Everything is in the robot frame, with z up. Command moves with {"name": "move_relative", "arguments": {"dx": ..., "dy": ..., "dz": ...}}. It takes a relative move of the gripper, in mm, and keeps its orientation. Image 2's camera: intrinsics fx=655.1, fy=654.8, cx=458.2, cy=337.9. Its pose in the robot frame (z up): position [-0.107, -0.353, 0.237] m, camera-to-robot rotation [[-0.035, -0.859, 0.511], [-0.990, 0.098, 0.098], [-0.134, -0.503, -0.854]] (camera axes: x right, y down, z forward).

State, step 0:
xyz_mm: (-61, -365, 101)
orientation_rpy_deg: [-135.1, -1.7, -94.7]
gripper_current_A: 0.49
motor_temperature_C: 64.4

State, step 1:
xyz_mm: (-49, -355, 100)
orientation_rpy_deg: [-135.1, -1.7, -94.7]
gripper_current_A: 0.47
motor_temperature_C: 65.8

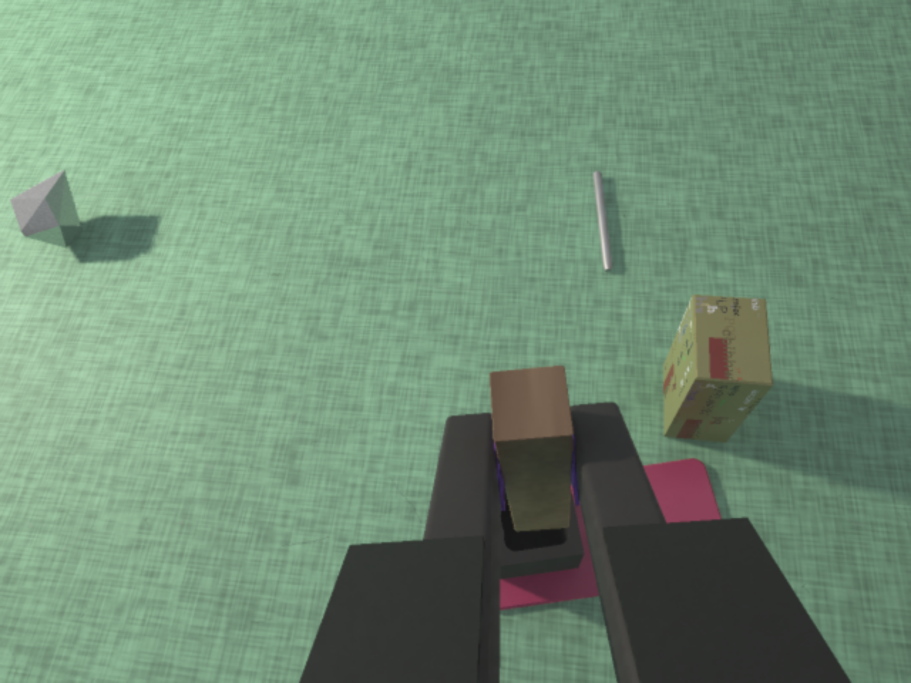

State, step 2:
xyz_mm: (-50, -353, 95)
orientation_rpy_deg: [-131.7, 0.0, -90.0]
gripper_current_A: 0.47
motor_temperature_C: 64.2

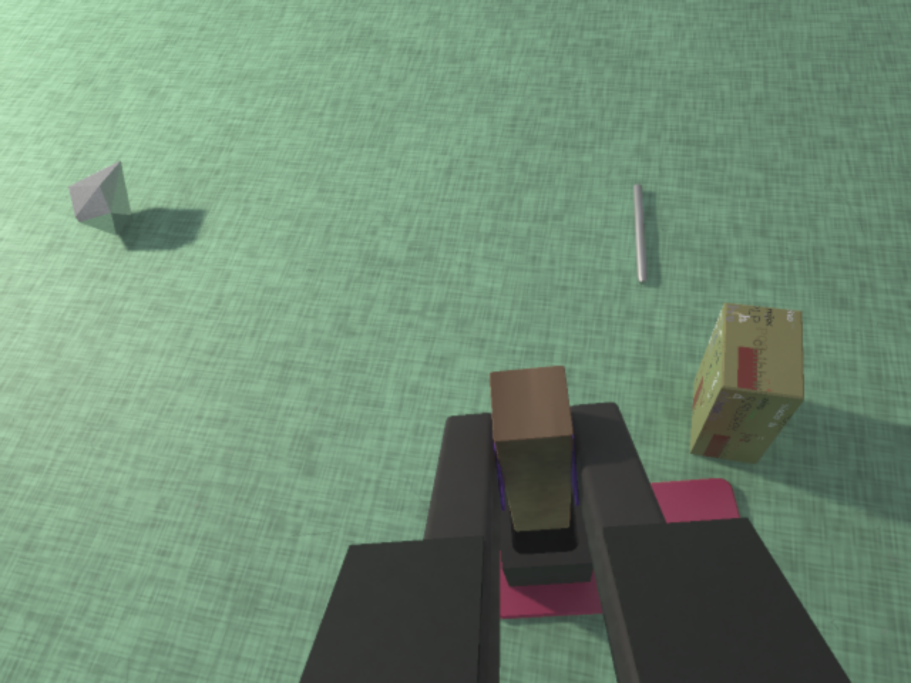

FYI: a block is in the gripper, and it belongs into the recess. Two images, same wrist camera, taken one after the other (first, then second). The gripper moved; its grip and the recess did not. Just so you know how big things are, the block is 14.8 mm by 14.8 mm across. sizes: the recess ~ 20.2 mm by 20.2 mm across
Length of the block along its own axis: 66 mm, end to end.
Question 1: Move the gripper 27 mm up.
{"name": "move_relative", "arguments": {"dx": 0, "dy": 0, "dz": 27}}
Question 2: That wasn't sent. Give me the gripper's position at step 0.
(-61, -365, 101)
